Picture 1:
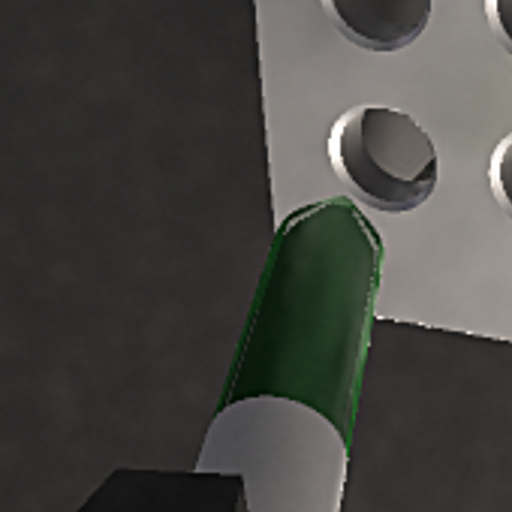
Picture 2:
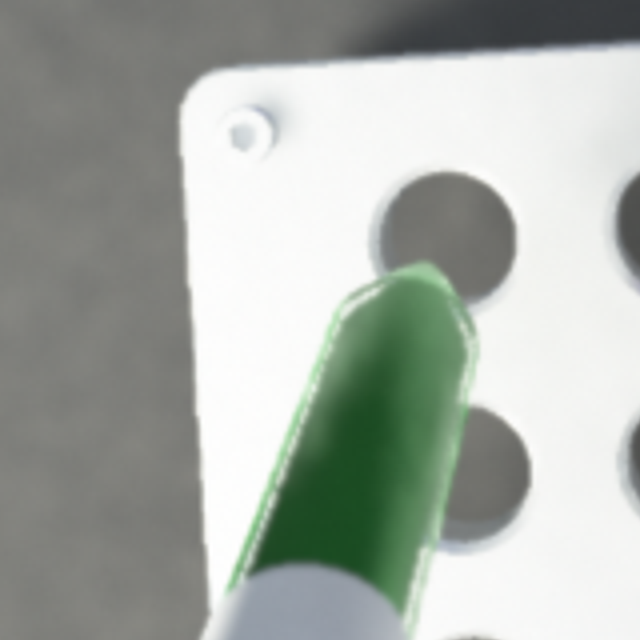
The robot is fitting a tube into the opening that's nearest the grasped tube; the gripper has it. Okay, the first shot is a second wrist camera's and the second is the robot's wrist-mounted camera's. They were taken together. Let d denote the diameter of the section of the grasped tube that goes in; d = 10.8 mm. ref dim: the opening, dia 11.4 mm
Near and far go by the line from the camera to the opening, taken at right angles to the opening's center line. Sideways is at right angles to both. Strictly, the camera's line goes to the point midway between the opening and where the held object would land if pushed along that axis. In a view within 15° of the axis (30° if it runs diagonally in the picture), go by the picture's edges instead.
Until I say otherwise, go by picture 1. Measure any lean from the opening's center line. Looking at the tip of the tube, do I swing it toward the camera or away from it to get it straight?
Toward

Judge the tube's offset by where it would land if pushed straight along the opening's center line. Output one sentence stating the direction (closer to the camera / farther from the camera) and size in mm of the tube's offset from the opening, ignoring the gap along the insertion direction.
The tube is 0.7 mm closer to the camera.

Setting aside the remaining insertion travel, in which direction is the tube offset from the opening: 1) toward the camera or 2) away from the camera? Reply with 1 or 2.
1

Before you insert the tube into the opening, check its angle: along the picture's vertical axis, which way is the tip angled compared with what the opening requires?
Up

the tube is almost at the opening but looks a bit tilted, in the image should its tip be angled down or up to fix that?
its tip should be angled down.
